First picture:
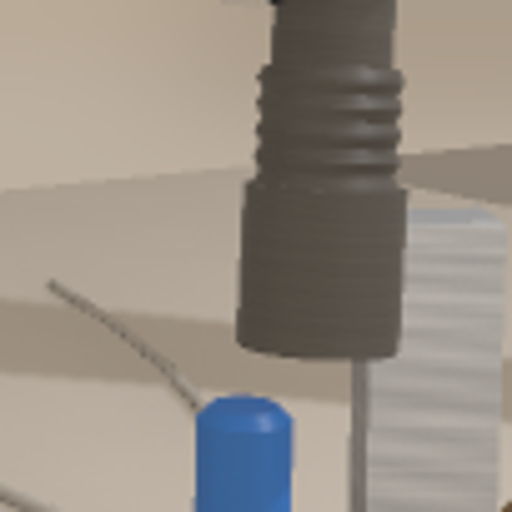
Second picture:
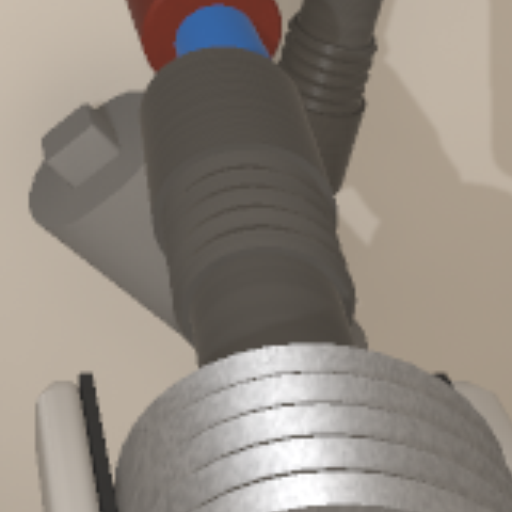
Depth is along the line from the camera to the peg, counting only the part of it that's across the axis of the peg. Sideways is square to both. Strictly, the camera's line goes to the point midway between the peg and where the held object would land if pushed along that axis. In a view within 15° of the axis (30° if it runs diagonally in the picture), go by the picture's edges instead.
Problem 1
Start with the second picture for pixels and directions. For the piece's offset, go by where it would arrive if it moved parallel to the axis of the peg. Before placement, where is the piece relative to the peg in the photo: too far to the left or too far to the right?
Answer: It's too far to the left.
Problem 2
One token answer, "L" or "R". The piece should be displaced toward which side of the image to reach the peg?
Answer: R
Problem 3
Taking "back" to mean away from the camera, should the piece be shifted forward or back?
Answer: back
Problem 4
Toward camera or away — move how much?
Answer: 7.5 mm away from the camera.
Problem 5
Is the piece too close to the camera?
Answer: Yes.
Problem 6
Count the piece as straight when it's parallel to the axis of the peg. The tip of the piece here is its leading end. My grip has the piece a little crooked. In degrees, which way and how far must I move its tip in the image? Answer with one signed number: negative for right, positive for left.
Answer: 6°
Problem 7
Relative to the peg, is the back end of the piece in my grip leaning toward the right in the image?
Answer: No
